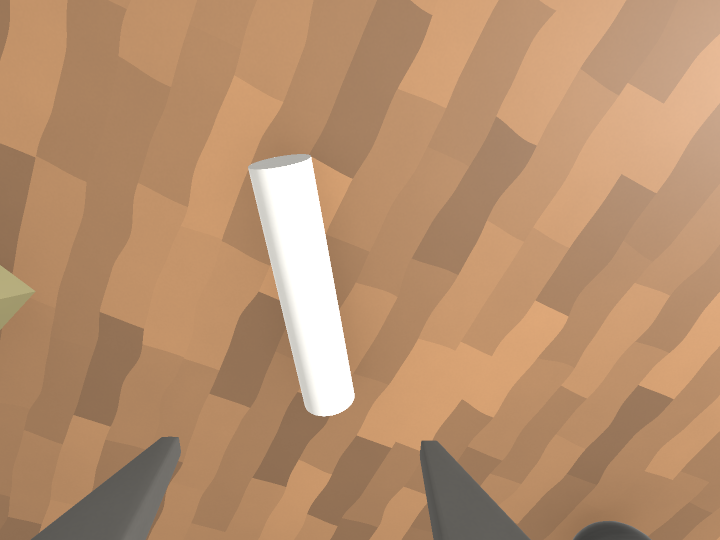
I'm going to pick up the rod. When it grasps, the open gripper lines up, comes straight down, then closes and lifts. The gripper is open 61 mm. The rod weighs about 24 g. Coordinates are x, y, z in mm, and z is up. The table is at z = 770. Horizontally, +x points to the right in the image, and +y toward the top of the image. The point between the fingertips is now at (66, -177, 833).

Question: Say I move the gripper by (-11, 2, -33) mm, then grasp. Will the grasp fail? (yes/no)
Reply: yes
